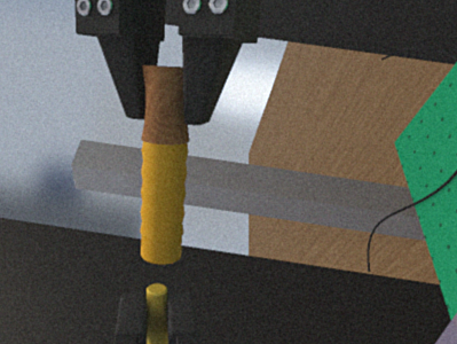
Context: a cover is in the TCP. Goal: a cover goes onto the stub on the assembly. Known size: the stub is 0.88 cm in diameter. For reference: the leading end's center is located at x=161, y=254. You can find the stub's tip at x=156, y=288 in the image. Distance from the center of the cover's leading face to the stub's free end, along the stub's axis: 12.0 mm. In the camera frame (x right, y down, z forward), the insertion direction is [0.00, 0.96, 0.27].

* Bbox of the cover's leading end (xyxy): [141, 245, 181, 264]
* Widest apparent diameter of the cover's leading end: 40 px
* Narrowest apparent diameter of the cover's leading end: 19 px
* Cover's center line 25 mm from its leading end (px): x=163, y=198
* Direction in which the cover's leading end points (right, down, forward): [-0.04, 0.95, 0.31]
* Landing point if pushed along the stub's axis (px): x=161, y=280
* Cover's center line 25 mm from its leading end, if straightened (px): x=160, y=197
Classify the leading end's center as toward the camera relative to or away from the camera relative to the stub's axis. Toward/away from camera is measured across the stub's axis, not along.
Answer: Away
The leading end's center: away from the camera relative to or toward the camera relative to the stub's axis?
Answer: Away
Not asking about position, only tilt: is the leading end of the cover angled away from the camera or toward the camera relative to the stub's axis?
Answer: Away
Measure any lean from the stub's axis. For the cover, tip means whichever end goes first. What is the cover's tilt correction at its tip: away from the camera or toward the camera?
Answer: The tip needs 2.9° toward the camera.
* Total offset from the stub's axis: 6.7 mm
